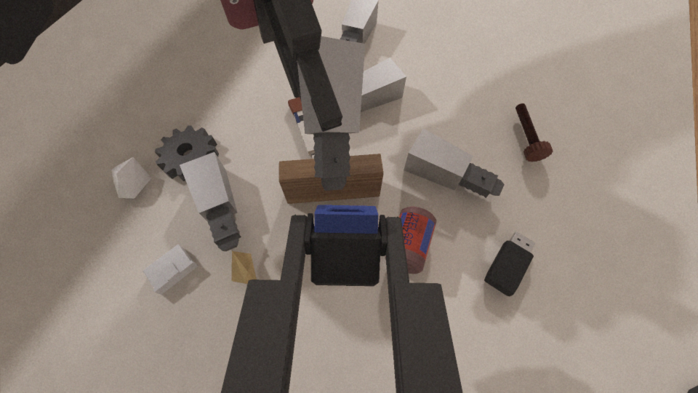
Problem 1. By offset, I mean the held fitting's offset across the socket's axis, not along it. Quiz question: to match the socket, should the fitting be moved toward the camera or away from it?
Toward it

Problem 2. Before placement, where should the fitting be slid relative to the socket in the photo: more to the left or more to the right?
It should be slid more to the right.

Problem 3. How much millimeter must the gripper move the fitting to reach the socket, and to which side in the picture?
6.7 mm to the right

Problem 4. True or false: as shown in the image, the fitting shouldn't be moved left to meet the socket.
True

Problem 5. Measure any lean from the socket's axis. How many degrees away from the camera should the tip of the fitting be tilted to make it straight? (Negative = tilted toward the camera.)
4°

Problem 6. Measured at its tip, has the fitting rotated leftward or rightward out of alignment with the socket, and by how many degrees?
Rightward, 2°

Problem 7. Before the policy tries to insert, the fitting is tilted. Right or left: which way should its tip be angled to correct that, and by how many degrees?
Left, 2 degrees

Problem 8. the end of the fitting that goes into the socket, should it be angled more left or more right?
left
